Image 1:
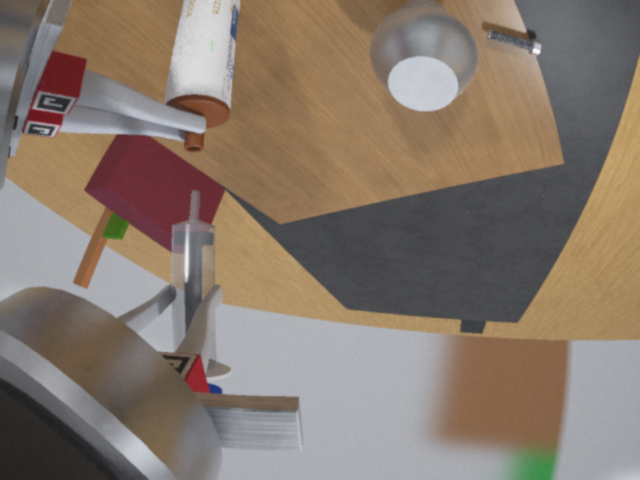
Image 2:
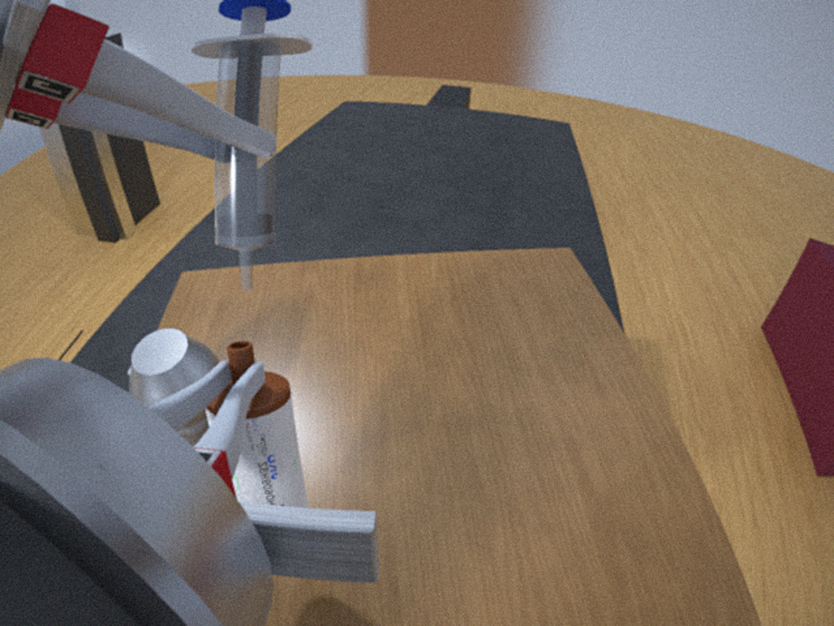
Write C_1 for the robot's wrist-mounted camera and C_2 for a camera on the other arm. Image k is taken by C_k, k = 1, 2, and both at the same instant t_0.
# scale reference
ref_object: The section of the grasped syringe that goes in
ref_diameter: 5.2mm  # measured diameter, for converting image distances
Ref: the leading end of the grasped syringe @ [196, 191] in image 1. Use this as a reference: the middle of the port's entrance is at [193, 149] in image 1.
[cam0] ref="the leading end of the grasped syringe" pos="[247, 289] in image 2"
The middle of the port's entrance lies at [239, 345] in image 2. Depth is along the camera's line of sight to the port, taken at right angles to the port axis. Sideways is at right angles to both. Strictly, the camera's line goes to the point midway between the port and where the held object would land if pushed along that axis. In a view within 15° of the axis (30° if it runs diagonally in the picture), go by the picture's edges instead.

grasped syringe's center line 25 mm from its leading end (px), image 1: [193, 240]
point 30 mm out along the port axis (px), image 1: [190, 207]
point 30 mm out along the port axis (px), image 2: [230, 267]
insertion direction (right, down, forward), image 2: [0.00, 0.95, 0.30]
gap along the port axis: 20.3 mm
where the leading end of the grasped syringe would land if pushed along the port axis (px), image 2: [253, 340]
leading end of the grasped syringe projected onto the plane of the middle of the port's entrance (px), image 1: [197, 153]
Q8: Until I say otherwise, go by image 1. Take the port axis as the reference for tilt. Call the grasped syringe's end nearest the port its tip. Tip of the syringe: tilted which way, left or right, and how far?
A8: 2° to the right
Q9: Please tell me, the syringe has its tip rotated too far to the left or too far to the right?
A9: Too far to the right.
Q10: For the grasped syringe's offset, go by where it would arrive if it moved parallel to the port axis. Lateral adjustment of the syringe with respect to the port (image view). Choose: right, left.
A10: Left
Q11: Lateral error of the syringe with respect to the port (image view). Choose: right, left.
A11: Right
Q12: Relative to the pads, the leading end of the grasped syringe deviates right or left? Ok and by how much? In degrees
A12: right, 2°
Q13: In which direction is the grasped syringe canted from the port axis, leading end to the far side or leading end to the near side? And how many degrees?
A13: near side, 2°
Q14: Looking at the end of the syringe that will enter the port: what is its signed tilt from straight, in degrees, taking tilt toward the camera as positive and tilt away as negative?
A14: 2°
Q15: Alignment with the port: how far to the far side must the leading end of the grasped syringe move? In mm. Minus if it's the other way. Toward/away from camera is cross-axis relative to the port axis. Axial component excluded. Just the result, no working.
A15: -6.1
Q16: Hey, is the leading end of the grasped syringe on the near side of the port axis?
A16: no
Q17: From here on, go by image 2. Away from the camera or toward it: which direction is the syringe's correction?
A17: Toward the camera.
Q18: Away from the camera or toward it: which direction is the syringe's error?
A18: Away from the camera.
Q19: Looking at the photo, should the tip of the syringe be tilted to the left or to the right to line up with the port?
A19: To the right.
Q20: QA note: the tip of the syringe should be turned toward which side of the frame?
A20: Right
